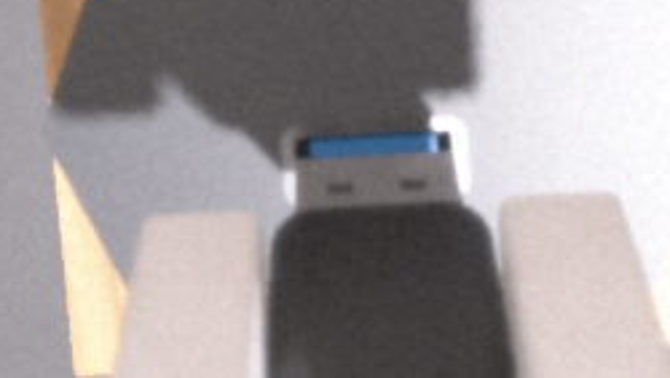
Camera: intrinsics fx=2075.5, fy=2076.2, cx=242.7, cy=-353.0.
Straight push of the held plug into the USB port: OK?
Yes. It's lined up and straight, so slide it straight in.
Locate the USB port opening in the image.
(374, 162)
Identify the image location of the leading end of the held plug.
(377, 182)
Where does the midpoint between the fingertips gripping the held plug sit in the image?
(384, 285)
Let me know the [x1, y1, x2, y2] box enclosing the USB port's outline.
[292, 128, 456, 195]
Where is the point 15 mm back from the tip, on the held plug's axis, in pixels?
(383, 276)
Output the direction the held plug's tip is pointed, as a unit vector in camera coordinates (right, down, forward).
[0.03, -0.17, 0.98]
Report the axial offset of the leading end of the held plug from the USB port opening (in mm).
3.9
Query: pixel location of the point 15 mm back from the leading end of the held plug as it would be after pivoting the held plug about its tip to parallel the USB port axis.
(383, 276)
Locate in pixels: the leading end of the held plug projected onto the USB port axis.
(376, 183)
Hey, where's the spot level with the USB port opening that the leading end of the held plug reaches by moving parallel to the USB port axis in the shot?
(375, 161)
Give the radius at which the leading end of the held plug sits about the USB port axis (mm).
0.1
